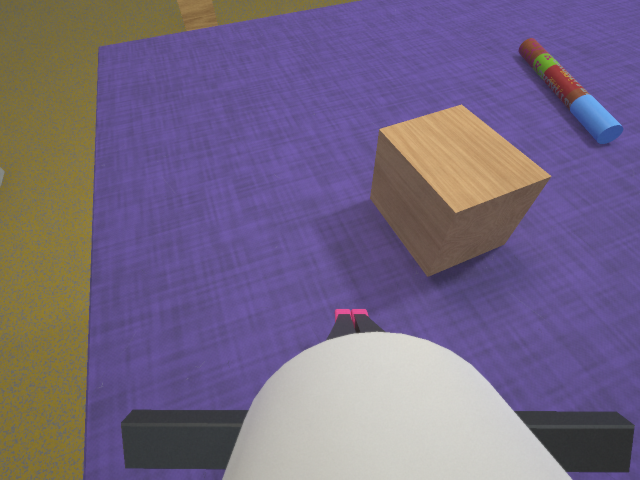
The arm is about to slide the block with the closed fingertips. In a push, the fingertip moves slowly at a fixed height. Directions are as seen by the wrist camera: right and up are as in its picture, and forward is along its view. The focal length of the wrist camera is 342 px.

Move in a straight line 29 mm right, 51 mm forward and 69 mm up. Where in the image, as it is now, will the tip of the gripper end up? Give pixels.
(390, 190)

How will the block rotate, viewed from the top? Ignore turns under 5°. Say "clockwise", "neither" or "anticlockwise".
clockwise
